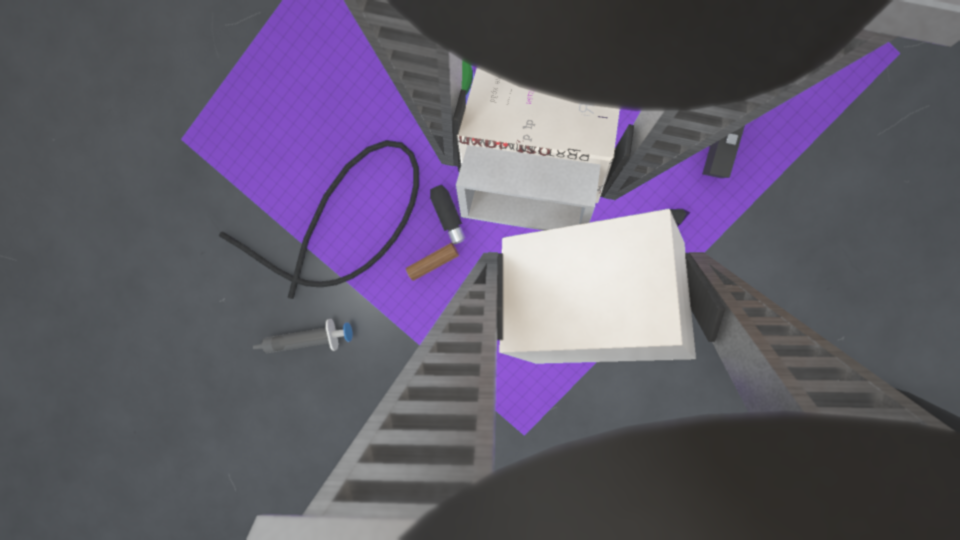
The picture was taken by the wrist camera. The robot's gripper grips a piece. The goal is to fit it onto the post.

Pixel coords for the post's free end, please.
(522, 212)
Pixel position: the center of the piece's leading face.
(592, 239)
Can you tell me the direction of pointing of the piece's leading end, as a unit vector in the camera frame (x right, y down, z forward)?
[0.04, -0.95, 0.31]
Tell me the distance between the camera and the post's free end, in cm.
12.5 cm
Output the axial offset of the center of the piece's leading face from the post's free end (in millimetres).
5.2 mm
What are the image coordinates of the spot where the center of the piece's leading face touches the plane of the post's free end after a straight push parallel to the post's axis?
(595, 221)
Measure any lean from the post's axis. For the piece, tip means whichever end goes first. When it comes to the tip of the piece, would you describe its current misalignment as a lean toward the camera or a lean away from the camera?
Toward
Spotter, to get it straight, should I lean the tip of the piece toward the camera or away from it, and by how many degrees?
Away from the camera, 6°
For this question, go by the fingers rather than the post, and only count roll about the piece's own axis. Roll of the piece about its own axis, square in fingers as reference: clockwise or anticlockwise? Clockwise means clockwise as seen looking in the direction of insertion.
anticlockwise
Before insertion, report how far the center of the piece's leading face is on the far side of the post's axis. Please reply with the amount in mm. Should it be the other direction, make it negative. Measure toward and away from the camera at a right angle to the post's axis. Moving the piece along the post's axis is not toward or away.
-0.8
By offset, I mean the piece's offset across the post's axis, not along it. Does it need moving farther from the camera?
Yes.
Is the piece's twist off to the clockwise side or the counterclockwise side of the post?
counterclockwise
